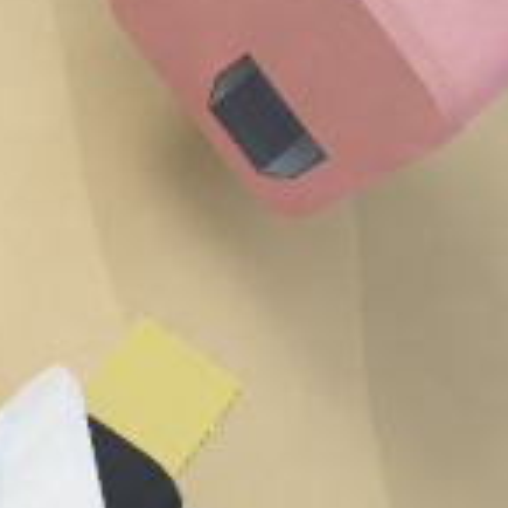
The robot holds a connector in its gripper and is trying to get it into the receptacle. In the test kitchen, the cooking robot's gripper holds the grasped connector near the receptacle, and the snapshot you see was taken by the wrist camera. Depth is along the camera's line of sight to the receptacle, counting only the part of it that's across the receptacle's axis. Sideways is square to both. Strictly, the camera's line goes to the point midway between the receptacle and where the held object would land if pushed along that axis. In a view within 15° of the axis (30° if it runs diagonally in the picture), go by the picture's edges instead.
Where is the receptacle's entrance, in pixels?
[260, 123]

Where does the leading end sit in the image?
[181, 370]

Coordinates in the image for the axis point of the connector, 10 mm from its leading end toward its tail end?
[136, 427]

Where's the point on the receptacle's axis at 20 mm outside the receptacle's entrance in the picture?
[154, 216]

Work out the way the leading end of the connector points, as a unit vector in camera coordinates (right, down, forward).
[0.54, -0.65, 0.54]

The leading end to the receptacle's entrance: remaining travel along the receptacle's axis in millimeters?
26.6 mm

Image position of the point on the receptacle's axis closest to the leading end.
[116, 248]

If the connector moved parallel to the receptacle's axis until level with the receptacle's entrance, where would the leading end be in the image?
[315, 242]

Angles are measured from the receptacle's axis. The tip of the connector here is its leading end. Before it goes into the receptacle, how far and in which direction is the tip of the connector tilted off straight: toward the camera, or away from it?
6° away from the camera

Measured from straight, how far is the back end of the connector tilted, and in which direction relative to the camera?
6°, toward the camera

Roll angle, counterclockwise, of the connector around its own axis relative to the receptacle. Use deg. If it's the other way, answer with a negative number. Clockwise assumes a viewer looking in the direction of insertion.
21

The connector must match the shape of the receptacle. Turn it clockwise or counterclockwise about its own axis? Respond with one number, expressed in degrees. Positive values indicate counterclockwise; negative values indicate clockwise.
-21

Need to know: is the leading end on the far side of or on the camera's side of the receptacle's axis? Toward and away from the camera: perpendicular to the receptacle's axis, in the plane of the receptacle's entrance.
Far side

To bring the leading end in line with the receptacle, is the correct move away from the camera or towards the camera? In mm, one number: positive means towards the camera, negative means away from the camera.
8.0

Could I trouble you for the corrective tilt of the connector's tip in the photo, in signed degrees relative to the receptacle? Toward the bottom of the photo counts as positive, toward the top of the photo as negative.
+7°

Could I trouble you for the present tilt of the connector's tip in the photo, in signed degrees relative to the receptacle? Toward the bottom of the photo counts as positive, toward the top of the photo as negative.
-7°
